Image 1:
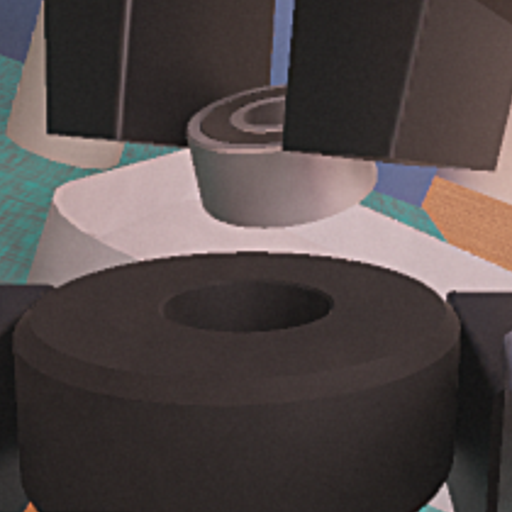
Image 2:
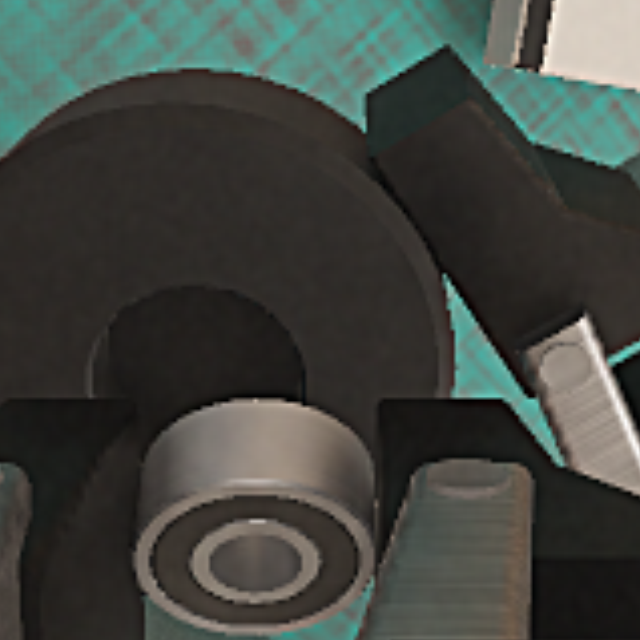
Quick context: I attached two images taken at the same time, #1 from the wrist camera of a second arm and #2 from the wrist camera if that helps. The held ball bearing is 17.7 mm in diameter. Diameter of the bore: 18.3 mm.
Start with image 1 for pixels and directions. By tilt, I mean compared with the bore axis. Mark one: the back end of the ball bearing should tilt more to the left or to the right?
right
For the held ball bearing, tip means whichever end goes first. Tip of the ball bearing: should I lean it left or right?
Left.
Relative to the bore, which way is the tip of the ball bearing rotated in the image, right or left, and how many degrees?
Right, 10 degrees
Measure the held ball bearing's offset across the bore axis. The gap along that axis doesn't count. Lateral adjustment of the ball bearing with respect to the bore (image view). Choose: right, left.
Left
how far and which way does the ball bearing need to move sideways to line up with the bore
4.3 mm left
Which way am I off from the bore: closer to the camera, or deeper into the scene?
Closer to the camera.
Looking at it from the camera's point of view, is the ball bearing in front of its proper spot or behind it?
front
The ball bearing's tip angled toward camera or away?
away
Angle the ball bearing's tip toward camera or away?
toward
